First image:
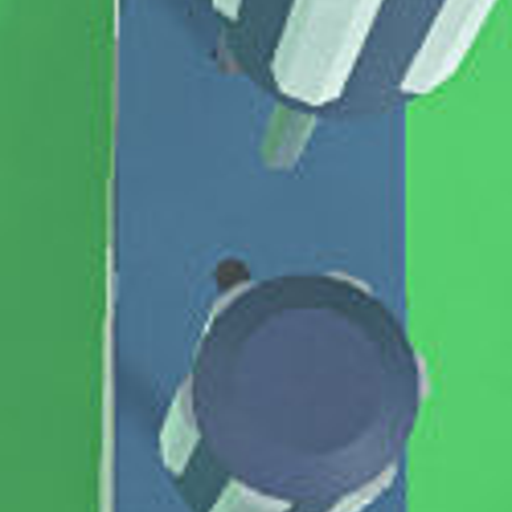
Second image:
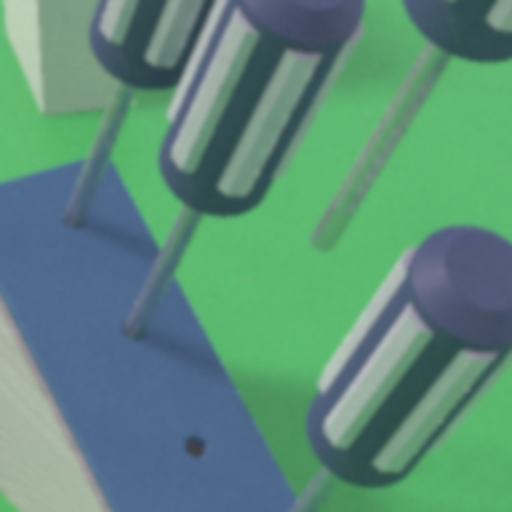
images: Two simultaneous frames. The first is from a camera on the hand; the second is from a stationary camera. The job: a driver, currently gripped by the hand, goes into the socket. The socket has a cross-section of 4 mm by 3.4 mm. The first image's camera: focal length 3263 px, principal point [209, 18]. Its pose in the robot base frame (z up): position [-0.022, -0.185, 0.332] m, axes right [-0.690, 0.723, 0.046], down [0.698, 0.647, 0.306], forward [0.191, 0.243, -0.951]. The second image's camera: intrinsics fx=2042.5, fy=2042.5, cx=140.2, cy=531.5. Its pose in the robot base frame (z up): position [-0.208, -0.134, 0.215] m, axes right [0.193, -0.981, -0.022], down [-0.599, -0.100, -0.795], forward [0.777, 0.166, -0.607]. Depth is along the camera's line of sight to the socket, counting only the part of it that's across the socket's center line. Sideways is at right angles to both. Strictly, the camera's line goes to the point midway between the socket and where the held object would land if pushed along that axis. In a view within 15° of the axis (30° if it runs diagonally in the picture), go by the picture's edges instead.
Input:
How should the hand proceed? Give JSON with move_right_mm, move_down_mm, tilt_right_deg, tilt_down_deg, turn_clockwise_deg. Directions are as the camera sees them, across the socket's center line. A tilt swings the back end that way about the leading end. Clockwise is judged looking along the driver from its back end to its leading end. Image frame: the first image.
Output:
{"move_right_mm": 0.0, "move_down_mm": 0.1, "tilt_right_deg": 0, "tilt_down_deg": 0, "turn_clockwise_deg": 0}
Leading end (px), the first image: [280, 151]
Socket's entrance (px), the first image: [231, 273]
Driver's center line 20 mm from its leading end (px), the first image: [300, 99]
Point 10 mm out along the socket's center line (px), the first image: [238, 257]
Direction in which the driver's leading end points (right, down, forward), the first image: [-0.06, 0.24, 0.97]
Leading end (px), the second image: [321, 242]
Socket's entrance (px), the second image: [196, 446]
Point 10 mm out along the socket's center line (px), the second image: [214, 418]
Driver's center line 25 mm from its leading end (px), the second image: [387, 136]
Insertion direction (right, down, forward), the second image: [-0.25, 0.41, 0.88]
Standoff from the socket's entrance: 62 mm
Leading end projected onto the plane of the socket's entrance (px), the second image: [197, 447]
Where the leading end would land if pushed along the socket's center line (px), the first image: [231, 272]

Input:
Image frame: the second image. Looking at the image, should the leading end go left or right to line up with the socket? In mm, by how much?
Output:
0 mm
